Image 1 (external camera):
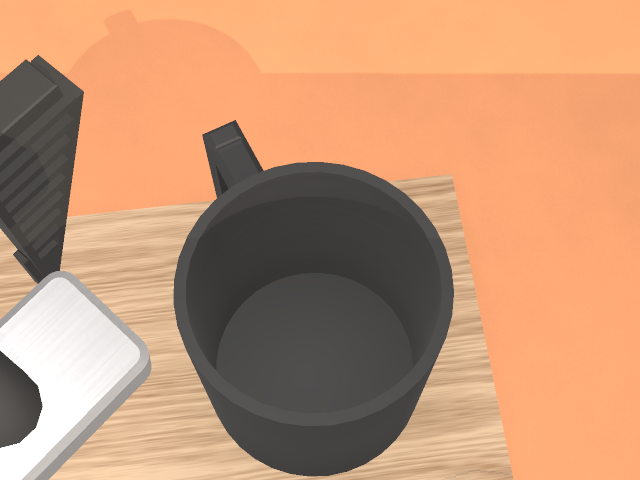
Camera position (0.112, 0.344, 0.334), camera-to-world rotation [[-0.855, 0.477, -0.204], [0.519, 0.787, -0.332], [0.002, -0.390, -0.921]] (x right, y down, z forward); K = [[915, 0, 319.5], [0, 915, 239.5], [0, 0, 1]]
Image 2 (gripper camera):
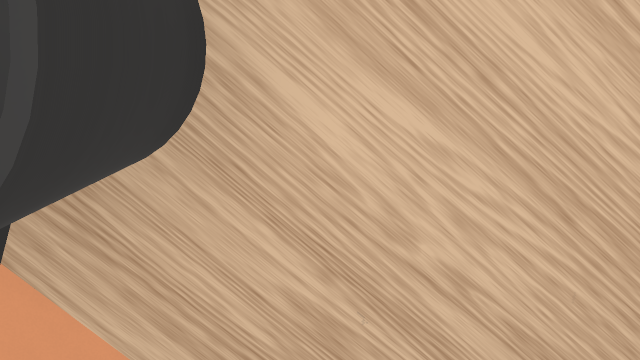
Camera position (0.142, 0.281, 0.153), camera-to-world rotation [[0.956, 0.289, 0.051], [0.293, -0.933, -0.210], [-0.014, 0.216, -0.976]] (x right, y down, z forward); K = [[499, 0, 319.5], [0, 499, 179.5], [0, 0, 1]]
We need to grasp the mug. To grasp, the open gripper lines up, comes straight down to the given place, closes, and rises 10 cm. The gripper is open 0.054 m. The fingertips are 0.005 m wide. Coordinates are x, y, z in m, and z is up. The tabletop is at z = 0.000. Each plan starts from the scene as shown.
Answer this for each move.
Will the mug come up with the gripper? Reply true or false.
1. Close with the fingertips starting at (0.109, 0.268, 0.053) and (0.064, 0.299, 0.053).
false
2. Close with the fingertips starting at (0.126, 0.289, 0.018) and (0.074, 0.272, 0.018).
true
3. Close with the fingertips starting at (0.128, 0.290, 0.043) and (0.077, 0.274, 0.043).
true
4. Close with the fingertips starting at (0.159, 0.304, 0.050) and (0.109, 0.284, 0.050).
false
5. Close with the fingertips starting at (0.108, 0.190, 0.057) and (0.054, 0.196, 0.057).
false
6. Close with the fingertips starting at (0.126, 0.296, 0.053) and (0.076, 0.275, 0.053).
true
